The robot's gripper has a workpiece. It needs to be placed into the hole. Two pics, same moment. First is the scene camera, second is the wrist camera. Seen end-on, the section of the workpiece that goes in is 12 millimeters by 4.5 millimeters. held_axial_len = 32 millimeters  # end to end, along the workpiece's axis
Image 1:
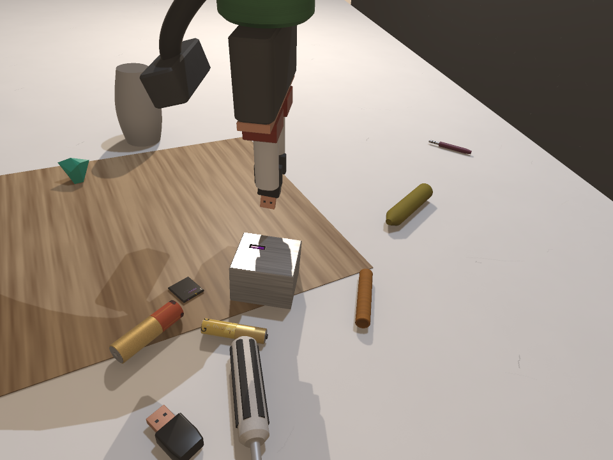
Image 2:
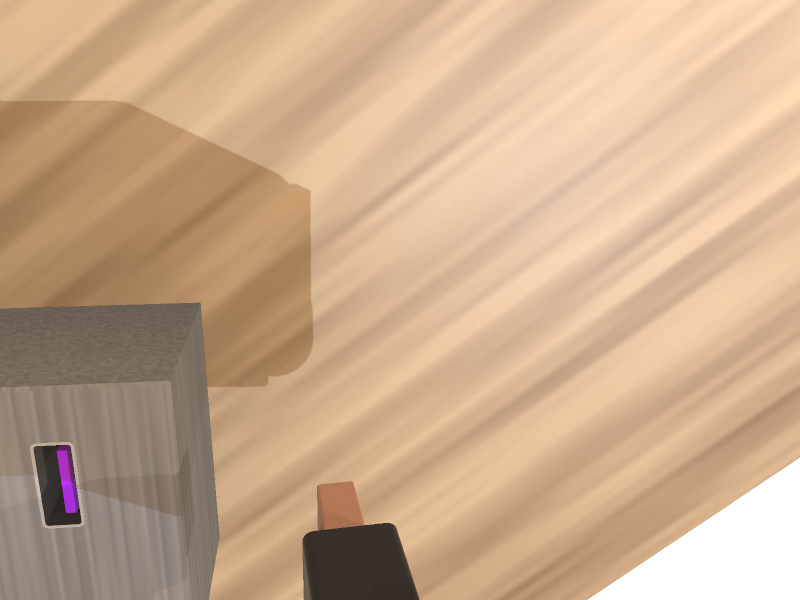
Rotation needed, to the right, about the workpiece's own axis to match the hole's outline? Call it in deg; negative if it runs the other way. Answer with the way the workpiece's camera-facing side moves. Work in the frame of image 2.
-1

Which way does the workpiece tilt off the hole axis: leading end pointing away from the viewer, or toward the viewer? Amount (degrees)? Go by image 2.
toward, 1 degree

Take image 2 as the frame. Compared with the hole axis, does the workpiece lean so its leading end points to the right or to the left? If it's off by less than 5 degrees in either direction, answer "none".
left
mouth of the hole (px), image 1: (257, 247)
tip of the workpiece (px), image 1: (267, 207)
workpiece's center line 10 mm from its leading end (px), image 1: (268, 196)
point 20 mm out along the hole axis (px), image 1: (257, 225)
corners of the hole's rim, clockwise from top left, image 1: (250, 243), (265, 246), (264, 250), (248, 247)
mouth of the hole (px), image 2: (58, 485)
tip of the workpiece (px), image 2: (335, 522)
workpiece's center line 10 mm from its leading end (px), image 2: (346, 575)
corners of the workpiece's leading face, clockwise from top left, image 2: (316, 483), (353, 479), (353, 559), (318, 563)
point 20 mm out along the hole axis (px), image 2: (6, 582)
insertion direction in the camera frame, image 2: [-0.12, -0.33, 0.94]
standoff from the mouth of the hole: 12 mm
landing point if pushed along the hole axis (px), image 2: (332, 471)
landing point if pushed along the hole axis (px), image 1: (267, 219)

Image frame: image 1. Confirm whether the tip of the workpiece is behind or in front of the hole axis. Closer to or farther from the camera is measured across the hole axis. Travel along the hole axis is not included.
behind

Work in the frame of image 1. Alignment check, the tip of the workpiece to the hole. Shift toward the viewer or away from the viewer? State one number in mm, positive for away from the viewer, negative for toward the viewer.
-36

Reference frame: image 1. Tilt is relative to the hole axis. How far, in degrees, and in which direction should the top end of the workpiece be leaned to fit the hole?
4° to the left
